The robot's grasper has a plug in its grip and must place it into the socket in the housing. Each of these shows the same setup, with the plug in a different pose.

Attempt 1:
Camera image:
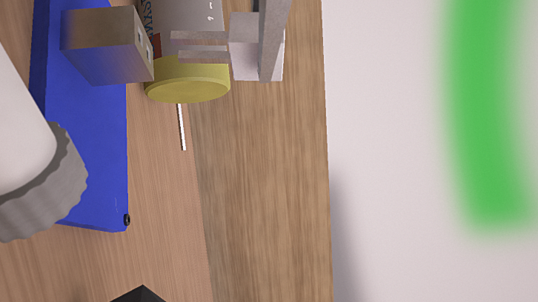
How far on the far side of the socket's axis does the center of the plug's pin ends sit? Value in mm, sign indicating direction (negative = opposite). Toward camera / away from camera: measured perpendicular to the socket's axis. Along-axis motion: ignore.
-1.5
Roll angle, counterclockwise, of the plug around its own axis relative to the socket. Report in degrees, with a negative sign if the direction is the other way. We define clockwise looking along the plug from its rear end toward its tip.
-4.2
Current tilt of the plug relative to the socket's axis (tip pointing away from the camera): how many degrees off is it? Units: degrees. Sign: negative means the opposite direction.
7.9
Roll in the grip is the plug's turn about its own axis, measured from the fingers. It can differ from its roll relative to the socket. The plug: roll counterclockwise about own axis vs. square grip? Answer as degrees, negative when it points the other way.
-0.2
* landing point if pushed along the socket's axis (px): (144, 50)

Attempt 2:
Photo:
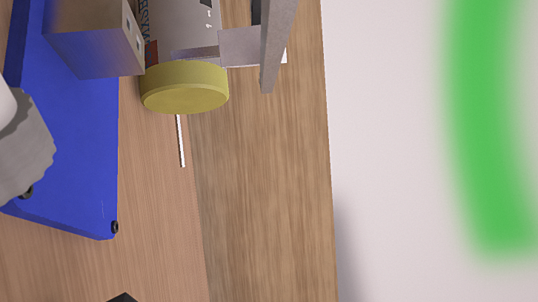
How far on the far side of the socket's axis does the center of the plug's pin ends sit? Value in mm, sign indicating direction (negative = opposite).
12.7
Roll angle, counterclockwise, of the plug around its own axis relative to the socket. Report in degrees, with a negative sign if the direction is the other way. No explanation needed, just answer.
31.7
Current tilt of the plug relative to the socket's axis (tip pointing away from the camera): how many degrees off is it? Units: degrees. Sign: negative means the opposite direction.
20.4
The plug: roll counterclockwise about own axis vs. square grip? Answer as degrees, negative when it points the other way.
30.0
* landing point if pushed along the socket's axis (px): (145, 58)

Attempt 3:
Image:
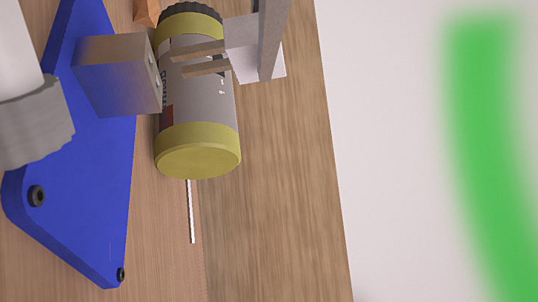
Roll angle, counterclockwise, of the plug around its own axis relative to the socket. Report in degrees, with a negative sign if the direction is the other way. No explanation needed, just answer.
14.8
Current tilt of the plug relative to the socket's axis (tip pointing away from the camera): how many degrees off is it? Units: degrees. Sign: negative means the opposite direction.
9.2
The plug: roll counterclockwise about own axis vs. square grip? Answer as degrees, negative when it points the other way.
0.0
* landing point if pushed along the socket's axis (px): (153, 66)

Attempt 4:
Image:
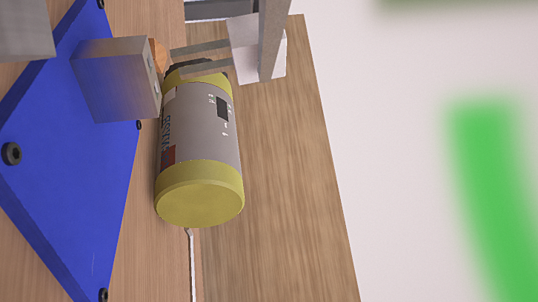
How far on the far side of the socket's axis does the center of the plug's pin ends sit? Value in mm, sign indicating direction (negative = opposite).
-4.5
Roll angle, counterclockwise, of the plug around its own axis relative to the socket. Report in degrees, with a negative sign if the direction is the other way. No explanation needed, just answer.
28.5
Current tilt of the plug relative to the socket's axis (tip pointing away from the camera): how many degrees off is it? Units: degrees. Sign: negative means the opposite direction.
1.8
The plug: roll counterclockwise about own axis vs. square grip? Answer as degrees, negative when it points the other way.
0.2
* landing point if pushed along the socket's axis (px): (149, 67)

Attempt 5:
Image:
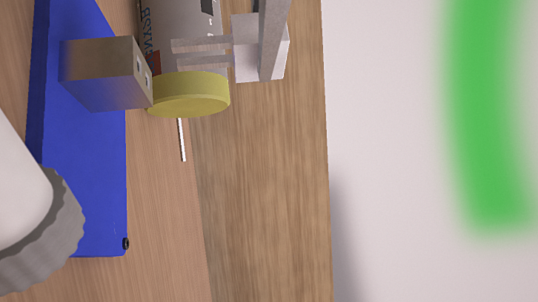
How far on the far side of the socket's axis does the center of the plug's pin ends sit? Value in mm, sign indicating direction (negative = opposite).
-2.7
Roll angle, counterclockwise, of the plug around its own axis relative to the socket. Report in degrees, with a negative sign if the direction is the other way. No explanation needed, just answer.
-3.8
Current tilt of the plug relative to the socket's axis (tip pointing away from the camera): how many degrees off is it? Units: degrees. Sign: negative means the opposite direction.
0.0
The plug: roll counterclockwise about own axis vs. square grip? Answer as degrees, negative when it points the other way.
0.0
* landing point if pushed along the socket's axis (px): (139, 59)

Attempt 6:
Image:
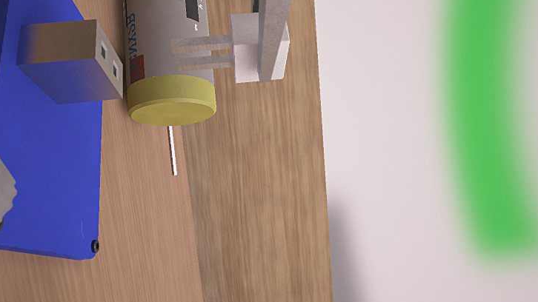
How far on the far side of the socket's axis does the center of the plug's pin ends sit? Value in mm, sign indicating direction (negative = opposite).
0.0
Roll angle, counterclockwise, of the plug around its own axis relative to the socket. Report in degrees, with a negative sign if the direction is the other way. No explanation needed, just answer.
0.0
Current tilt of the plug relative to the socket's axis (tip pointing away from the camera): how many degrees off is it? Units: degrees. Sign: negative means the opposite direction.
0.0
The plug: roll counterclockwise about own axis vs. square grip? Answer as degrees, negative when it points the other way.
0.0
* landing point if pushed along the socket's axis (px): (110, 61)

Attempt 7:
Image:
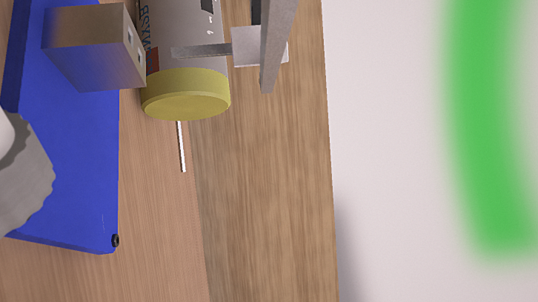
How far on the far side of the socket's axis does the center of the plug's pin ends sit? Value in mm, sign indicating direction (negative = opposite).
6.4
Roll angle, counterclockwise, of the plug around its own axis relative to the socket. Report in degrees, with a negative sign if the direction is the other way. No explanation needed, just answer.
31.6
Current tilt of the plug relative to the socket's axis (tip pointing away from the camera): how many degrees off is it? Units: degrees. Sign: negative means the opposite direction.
2.0
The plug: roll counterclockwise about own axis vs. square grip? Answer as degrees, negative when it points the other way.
31.5
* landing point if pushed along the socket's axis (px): (141, 56)

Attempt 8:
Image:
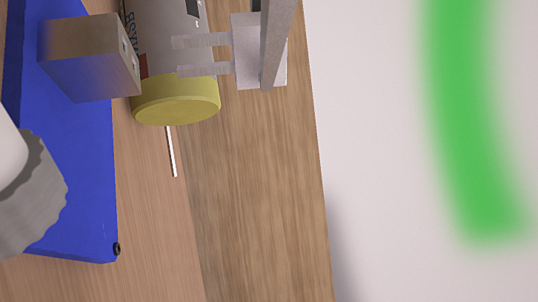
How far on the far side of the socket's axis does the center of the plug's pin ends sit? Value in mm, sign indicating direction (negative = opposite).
3.1
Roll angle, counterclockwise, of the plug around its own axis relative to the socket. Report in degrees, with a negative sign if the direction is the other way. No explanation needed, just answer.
-28.3
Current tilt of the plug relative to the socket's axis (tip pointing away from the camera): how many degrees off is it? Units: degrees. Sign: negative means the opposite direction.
2.8
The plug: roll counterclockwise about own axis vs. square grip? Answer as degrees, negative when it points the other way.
-28.3
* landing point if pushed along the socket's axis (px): (133, 63)
